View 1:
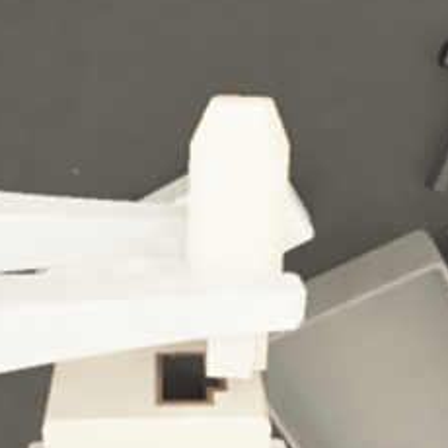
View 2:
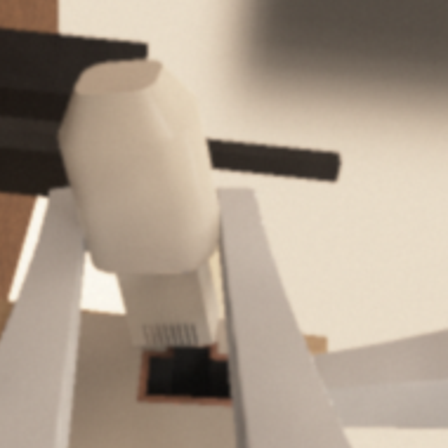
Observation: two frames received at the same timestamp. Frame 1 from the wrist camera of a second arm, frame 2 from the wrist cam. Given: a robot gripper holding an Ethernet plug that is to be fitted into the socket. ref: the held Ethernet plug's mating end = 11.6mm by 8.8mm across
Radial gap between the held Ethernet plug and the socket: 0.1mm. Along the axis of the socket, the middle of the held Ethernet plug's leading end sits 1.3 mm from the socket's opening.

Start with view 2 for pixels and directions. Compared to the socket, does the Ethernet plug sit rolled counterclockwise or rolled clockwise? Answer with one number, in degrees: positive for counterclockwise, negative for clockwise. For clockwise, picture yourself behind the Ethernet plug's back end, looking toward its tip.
-8
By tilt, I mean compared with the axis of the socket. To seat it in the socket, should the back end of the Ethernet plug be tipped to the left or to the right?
right
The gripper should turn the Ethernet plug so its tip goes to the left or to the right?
So the tip goes to the left.
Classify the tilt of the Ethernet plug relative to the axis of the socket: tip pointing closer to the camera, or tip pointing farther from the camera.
closer
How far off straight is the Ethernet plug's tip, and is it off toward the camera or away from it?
2°, toward the camera
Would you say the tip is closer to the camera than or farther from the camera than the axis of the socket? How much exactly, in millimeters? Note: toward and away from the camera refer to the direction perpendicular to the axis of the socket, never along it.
farther, 7 mm
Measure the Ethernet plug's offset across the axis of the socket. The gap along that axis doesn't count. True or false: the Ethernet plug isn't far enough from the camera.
False
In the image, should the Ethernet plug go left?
No
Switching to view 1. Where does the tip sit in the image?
(230, 362)
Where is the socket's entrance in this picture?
(183, 377)
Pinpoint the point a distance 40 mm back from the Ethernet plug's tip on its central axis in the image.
(241, 106)
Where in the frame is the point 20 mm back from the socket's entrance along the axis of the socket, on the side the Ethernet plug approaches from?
(185, 265)
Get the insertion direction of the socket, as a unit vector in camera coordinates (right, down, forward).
[-0.01, 0.89, 0.46]
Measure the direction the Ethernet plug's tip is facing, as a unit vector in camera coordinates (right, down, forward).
[-0.02, 0.96, 0.28]
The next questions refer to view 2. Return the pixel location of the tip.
(177, 329)
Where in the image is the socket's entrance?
(190, 377)
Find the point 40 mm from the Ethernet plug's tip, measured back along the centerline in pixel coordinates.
(120, 83)
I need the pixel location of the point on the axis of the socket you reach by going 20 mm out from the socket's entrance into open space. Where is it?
(193, 258)
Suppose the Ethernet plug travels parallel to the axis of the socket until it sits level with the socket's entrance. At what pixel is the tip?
(177, 336)
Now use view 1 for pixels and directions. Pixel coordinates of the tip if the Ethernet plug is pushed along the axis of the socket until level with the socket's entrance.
(229, 368)
